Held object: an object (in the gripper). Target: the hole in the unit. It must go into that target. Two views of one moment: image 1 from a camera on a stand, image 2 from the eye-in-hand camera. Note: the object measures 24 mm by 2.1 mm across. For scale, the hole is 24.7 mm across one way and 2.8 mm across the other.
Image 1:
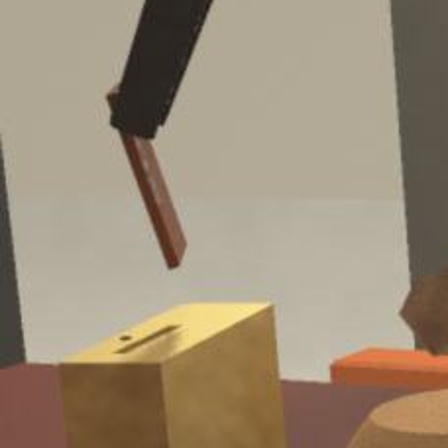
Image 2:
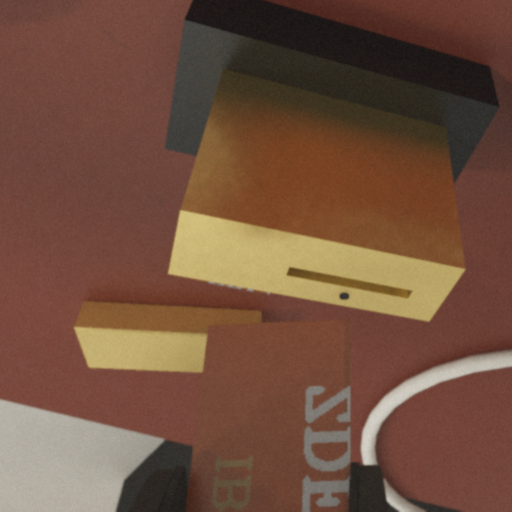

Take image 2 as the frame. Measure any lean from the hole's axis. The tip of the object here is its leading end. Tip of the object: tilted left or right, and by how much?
Left by 3°
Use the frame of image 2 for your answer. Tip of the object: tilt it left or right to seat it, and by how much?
Right by 3°
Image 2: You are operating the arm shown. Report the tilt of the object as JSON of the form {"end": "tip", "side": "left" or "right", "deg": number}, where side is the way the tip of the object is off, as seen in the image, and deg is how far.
{"end": "tip", "side": "left", "deg": 3}
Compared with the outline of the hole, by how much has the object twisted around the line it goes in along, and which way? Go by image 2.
Anticlockwise, 20°.
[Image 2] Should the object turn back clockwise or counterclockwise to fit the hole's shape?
clockwise
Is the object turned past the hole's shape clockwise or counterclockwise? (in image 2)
counterclockwise
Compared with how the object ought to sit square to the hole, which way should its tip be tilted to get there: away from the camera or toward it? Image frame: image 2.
Away from the camera
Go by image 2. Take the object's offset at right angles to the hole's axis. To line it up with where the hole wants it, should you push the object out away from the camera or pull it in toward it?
Push out
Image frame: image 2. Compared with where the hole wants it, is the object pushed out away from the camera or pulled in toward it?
Pulled in
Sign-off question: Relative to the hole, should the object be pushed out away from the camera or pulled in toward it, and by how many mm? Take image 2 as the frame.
Out away from the camera, 4.3 mm
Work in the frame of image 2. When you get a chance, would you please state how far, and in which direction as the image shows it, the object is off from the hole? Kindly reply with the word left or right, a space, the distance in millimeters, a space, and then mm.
left 12.1 mm
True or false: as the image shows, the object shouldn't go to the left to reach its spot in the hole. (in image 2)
True
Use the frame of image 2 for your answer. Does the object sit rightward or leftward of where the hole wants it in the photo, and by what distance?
Leftward, 12.1 mm
